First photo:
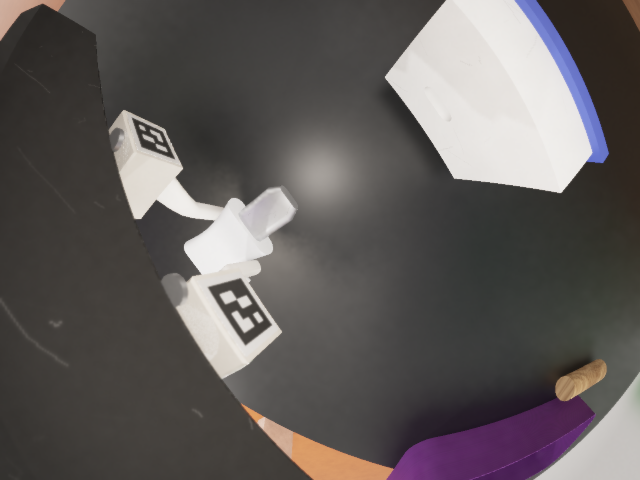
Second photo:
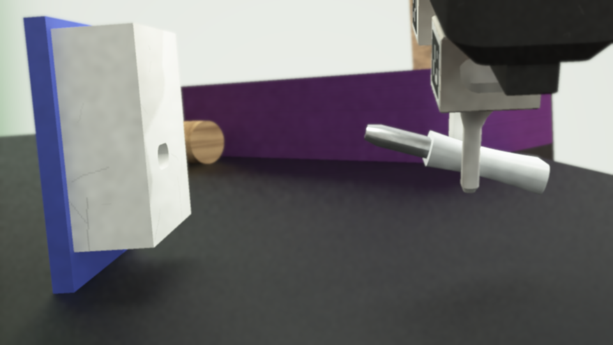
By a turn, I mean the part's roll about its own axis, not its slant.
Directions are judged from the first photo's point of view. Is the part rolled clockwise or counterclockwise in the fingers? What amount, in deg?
17° counterclockwise

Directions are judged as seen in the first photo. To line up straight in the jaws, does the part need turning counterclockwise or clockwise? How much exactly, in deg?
17° clockwise
